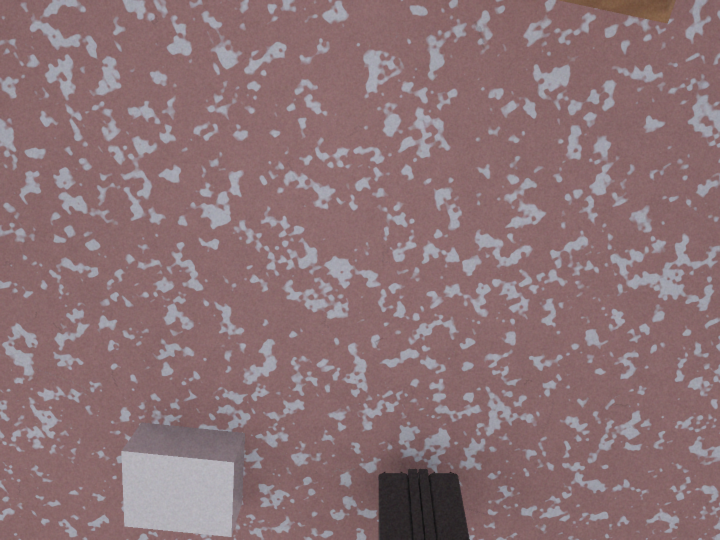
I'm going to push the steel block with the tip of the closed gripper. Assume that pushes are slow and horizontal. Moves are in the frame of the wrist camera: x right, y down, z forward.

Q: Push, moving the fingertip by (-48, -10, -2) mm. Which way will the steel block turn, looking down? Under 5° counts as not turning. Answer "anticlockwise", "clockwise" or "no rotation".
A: anticlockwise
